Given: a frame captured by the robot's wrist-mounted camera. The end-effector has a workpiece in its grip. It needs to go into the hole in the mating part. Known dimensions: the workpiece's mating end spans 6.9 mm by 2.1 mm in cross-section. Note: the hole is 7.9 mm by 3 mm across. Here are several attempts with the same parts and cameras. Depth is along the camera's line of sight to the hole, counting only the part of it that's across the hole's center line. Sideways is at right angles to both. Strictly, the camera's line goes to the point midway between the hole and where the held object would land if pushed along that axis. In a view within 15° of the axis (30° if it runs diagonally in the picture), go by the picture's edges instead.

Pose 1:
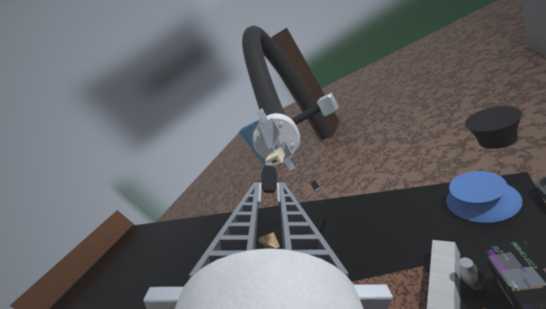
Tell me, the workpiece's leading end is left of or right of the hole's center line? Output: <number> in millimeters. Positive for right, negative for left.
-3.2
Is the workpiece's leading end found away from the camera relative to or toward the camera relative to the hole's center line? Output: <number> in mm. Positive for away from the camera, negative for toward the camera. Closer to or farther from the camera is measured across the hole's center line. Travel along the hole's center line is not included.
-1.9
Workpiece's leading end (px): (269, 162)
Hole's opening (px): (273, 161)
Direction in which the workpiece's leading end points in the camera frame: [-0.02, -0.41, 0.91]

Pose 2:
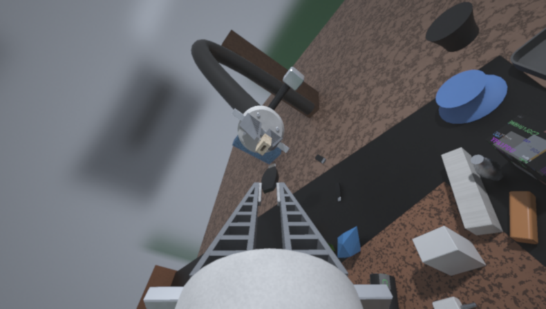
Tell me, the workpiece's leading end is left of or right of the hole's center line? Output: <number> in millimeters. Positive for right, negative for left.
10.5
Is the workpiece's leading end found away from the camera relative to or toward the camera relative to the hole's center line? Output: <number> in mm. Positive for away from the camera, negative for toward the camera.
6.9
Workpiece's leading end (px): (272, 165)
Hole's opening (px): (263, 148)
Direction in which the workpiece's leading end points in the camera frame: [0.06, -0.35, 0.93]

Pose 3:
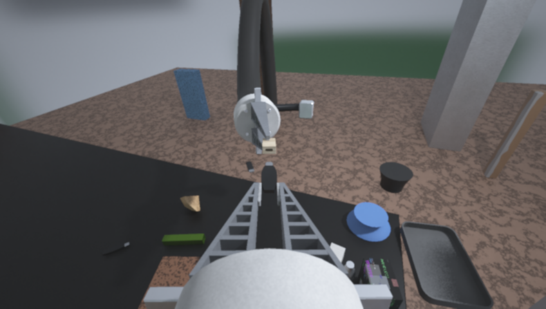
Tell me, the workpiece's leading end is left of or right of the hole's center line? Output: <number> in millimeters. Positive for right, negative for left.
0.0
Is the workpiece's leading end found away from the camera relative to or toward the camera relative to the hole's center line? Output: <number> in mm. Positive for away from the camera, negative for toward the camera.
0.0
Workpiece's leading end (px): (269, 162)
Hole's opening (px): (269, 150)
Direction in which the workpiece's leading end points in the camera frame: [-0.02, -0.41, 0.91]

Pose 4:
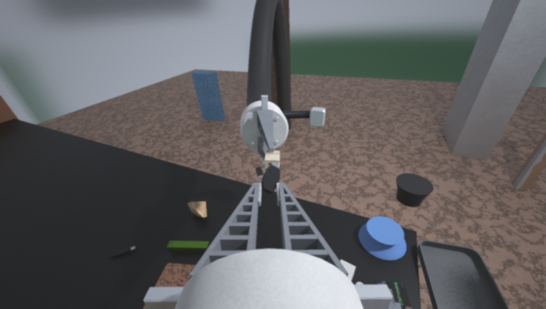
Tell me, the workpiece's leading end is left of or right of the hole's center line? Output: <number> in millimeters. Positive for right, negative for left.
3.4
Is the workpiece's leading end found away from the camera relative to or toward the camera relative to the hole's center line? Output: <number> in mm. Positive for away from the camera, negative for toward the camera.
-5.3
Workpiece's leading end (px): (275, 163)
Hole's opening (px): (271, 164)
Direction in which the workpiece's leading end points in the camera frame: [0.14, -0.39, 0.91]

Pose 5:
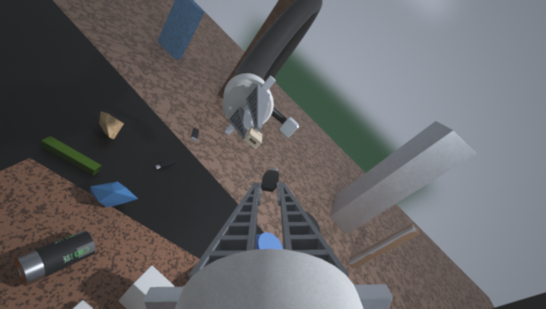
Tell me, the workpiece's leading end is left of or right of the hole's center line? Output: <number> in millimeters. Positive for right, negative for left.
20.8
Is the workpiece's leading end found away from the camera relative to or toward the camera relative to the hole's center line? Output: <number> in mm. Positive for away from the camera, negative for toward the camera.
21.2
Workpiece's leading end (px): (273, 168)
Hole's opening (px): (252, 141)
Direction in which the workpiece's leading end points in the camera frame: [0.10, -0.26, 0.96]

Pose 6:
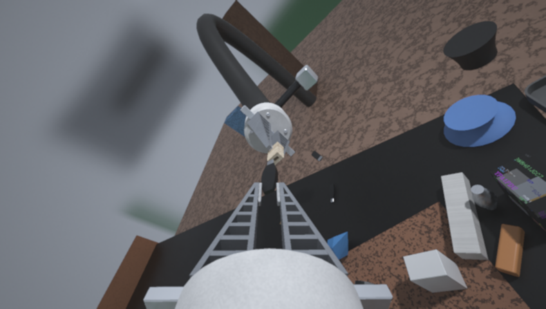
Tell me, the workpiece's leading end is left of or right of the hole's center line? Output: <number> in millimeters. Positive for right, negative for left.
-4.1
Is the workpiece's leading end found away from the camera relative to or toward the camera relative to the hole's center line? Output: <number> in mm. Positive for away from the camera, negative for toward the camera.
-3.8
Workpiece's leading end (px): (270, 160)
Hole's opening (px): (275, 159)
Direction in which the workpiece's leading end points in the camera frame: [0.03, -0.45, 0.89]

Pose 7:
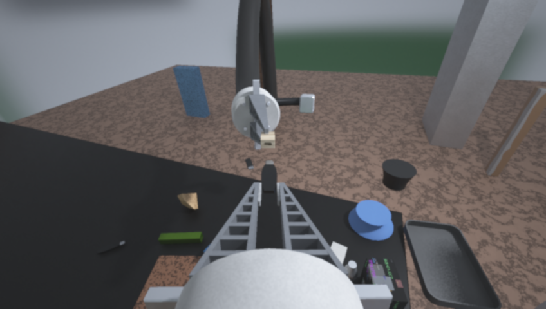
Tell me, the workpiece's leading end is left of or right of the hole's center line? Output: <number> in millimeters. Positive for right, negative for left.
1.5
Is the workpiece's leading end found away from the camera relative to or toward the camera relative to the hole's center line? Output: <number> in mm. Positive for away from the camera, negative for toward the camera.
8.9
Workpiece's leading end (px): (269, 161)
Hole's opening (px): (267, 144)
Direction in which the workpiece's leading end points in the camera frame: [-0.01, -0.45, 0.89]

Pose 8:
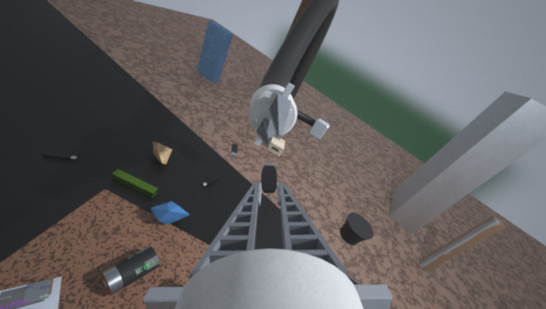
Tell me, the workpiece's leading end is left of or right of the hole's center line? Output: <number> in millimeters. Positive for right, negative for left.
-1.9
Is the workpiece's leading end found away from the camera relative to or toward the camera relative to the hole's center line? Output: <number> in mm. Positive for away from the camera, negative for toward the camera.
8.3
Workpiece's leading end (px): (269, 162)
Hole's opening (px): (275, 149)
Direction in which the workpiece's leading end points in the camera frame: [-0.02, -0.41, 0.91]
